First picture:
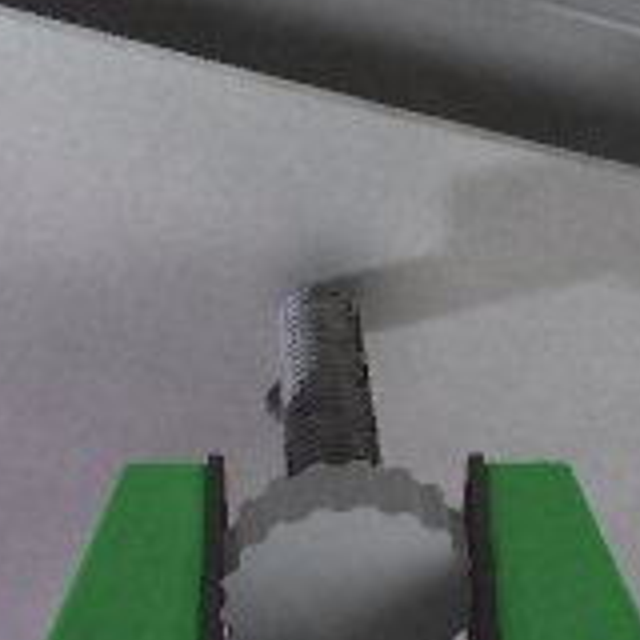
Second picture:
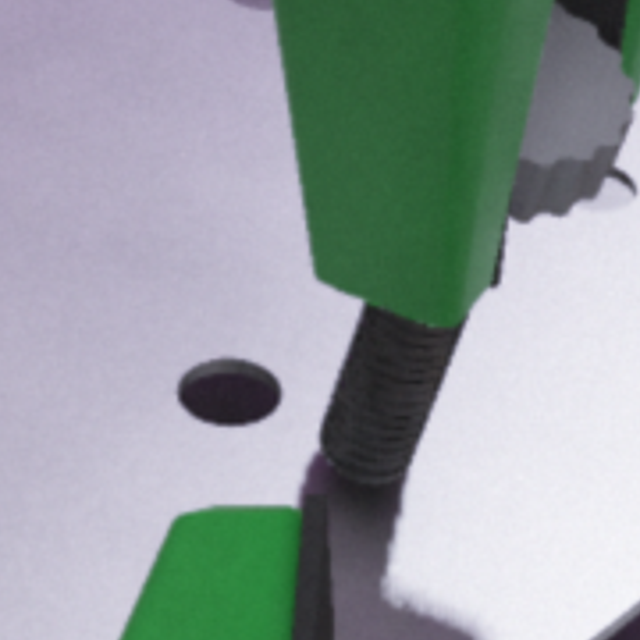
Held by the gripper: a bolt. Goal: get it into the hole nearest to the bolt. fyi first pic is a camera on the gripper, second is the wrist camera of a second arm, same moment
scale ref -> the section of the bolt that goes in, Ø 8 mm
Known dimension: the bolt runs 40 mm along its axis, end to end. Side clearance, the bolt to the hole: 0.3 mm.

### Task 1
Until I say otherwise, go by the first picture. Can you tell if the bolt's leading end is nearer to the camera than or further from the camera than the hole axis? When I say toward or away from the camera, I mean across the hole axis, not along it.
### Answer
Nearer
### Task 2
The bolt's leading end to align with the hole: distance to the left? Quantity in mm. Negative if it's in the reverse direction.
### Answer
+1
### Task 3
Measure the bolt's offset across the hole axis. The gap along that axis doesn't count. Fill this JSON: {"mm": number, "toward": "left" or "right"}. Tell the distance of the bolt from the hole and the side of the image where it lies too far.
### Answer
{"mm": 1, "toward": "right"}
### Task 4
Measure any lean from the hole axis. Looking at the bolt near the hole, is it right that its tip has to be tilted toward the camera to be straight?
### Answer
Yes
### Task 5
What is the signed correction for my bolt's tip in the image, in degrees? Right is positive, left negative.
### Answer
3°
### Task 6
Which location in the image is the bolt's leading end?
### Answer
(317, 319)
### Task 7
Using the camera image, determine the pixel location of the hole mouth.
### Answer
(308, 402)
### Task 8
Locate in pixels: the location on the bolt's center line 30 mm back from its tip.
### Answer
(340, 521)
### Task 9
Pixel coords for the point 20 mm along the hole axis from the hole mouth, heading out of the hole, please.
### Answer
(307, 561)
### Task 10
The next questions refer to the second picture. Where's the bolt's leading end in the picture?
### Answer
(365, 446)
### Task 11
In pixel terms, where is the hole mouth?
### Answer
(229, 391)
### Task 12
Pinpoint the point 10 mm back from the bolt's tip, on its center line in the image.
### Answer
(397, 358)
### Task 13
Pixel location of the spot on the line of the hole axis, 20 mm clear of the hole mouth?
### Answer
(247, 184)
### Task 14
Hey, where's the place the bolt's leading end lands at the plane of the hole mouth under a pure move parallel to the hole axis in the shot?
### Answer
(364, 455)
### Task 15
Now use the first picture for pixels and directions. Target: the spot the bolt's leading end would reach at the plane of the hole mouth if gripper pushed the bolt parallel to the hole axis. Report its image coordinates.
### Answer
(317, 312)
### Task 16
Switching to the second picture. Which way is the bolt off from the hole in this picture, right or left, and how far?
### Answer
Right, 11 mm
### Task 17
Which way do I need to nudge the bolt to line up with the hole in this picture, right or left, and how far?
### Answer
Left, 11 mm
